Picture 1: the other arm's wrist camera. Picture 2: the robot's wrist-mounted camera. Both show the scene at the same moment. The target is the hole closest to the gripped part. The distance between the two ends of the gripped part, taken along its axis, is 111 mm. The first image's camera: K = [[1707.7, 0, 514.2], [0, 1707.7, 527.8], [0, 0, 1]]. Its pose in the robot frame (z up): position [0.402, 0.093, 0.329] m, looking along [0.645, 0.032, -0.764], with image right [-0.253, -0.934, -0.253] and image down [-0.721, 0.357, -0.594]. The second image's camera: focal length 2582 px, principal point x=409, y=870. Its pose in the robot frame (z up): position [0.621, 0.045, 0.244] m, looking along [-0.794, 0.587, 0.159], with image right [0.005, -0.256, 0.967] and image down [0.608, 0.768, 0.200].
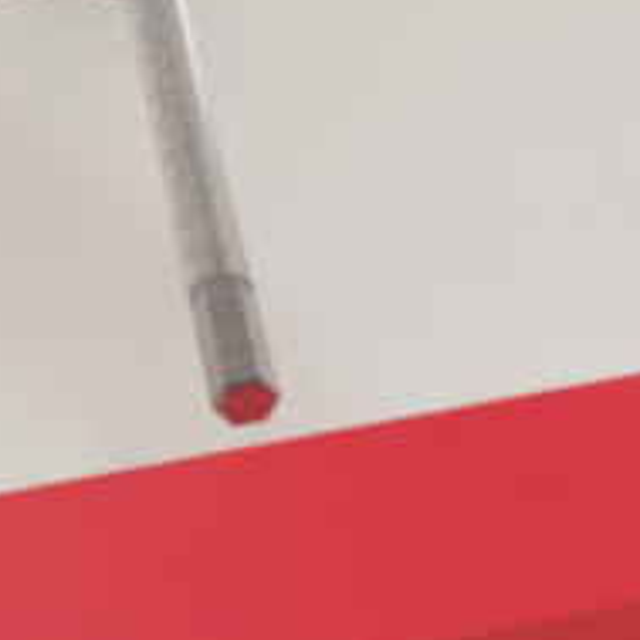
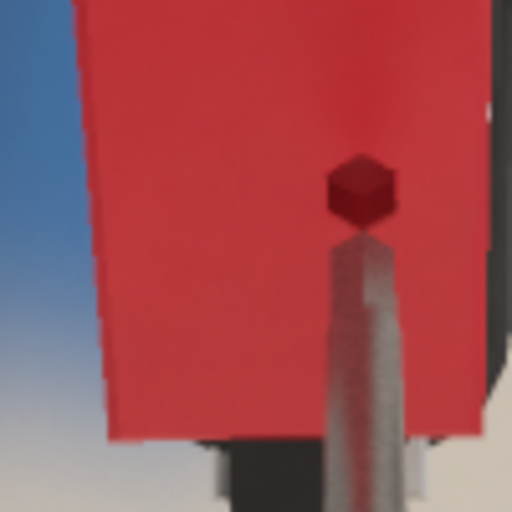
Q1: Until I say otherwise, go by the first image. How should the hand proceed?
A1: It's lined up and straight, so push it straight in.
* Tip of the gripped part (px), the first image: x=247, y=405
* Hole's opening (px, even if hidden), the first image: x=275, y=530
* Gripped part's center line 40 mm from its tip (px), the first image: x=162, y=39
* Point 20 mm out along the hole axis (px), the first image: x=222, y=300
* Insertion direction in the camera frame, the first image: [0.26, 0.73, -0.63]
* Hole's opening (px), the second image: x=361, y=193
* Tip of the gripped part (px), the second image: x=362, y=263
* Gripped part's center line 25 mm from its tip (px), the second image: x=365, y=468
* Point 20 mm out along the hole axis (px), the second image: x=363, y=336
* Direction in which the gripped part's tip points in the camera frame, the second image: [-0.02, -0.61, 0.79]
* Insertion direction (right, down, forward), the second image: [-0.02, -0.61, 0.79]
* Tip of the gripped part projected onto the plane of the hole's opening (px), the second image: x=361, y=193
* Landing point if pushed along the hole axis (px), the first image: x=275, y=530
